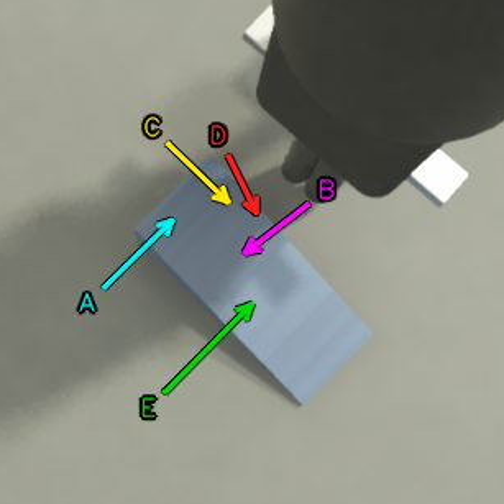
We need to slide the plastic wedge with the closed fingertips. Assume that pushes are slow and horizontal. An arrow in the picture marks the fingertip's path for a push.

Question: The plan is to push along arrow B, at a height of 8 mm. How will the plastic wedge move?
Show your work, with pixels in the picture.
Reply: The push goes from (308, 204) to (245, 252).
In the picture, it goes mostly left.
The center of mass is at (232, 262).
The push's line passes through the center of mass.
Pushing left, through the center of mass, slides it with almost no turn.
Answer: It slides along with almost no turn.
